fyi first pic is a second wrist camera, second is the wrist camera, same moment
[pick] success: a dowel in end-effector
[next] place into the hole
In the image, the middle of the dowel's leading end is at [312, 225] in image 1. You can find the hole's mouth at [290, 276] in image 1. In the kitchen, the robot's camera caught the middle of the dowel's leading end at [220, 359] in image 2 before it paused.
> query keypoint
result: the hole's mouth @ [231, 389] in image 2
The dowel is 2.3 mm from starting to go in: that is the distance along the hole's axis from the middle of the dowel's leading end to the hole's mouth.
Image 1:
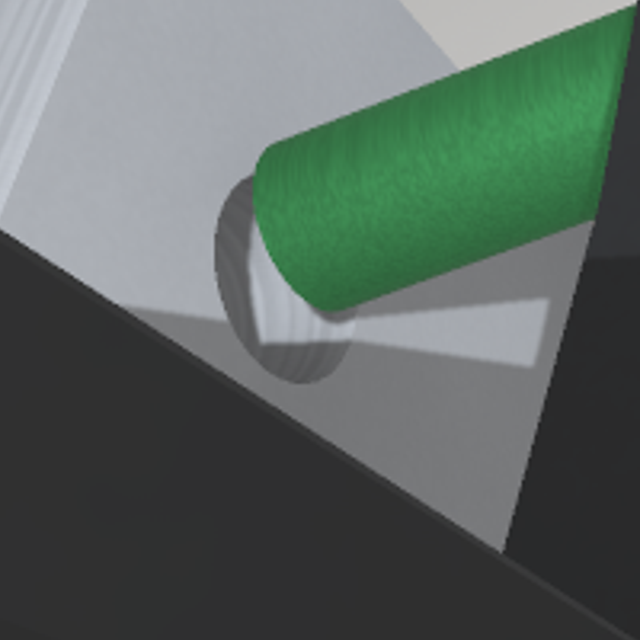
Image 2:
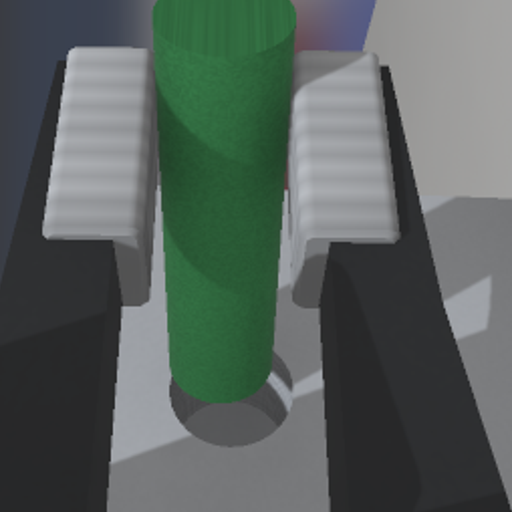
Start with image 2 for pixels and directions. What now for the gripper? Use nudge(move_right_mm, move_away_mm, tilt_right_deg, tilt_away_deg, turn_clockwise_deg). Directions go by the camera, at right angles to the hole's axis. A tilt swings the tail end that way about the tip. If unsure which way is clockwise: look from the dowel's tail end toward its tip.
nudge(1.4, -2.9, 0, -6, 0)
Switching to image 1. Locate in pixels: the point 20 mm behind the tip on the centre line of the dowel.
[558, 133]
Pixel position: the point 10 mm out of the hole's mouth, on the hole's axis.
[410, 243]
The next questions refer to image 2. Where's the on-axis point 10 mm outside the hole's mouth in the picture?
[232, 347]
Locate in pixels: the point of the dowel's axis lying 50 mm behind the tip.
[224, 32]
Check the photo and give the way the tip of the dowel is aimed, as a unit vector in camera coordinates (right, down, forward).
[-0.02, 0.74, 0.68]
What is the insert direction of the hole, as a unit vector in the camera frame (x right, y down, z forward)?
[-0.03, 0.66, 0.75]
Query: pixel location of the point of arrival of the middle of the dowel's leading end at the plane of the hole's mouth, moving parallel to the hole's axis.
[220, 368]
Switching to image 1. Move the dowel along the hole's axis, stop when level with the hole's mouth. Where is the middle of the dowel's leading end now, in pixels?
[285, 233]
